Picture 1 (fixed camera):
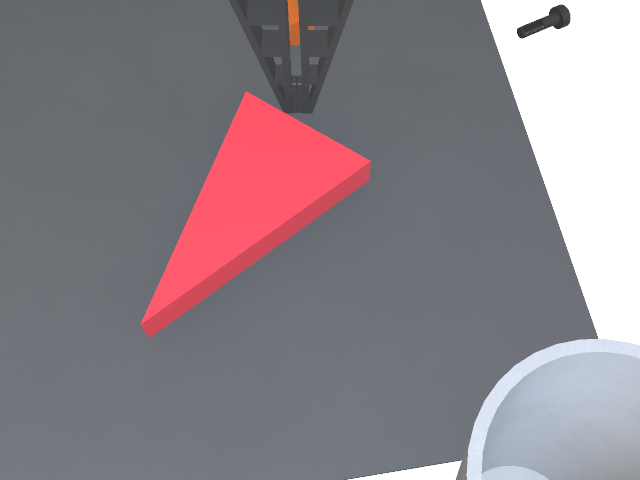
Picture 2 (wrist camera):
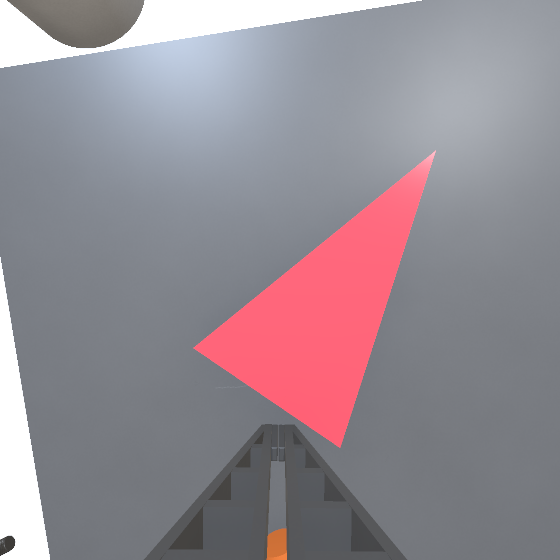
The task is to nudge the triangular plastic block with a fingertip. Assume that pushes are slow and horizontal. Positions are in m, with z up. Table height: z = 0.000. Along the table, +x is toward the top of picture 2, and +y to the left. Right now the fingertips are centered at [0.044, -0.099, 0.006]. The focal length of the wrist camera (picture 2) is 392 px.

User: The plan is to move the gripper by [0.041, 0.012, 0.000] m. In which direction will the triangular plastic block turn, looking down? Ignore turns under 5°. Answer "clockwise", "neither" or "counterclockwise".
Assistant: clockwise
